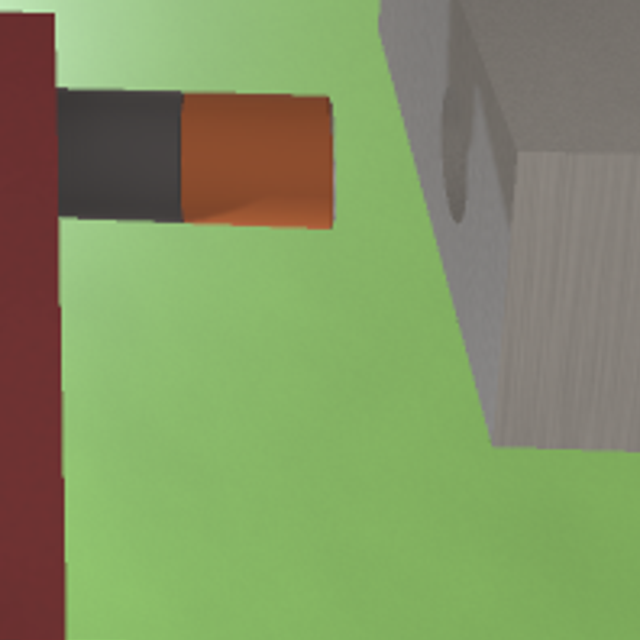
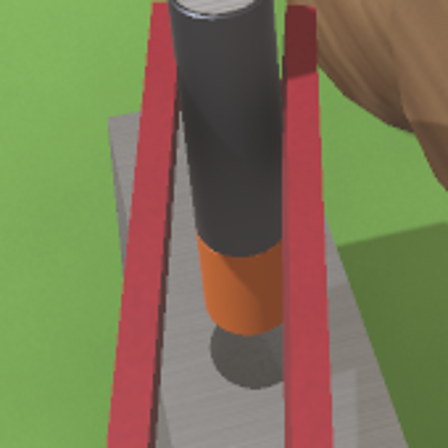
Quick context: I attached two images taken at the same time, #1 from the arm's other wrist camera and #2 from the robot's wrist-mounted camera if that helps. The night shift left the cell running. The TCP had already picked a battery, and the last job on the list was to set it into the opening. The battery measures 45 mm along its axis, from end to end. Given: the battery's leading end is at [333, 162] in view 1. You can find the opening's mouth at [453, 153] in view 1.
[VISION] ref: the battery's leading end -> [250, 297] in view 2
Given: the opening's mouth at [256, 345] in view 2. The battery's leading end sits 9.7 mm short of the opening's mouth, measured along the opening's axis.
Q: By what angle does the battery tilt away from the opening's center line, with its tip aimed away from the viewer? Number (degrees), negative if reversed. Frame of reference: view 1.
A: -5
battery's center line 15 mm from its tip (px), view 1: [149, 155]
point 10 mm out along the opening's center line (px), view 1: [329, 150]
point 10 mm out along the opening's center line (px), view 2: [254, 289]
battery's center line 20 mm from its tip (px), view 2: [237, 164]
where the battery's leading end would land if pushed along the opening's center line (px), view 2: [252, 351]
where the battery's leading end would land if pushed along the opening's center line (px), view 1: [454, 164]
